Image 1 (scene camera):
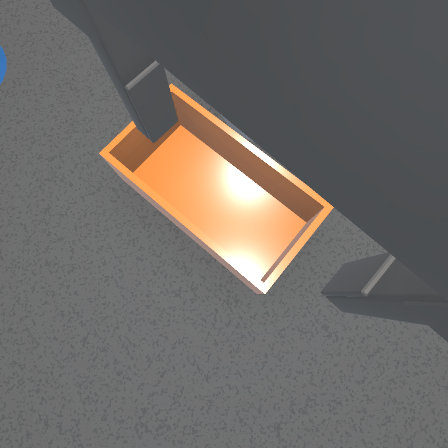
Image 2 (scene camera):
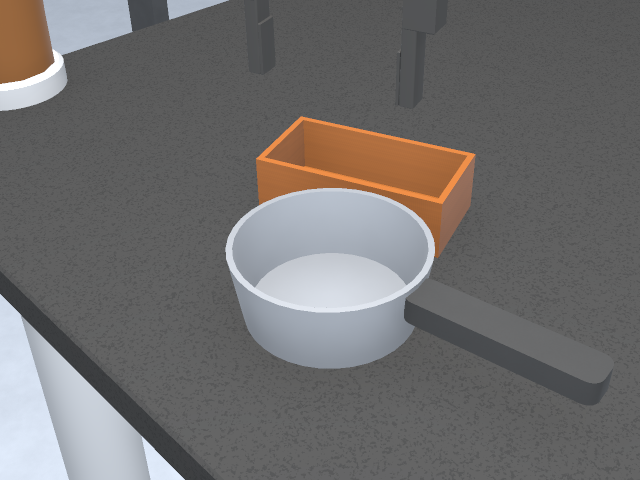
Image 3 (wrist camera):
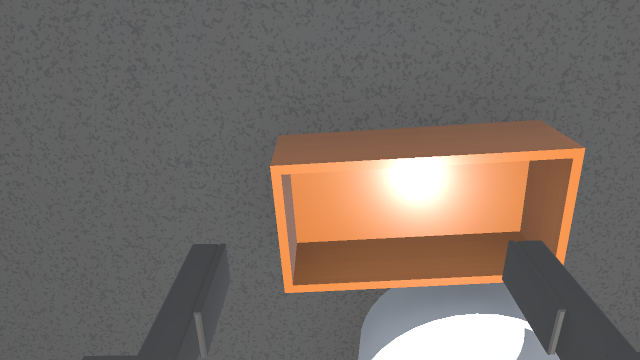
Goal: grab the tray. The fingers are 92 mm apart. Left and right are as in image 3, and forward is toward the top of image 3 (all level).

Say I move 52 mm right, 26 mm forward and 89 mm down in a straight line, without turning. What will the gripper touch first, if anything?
The tray
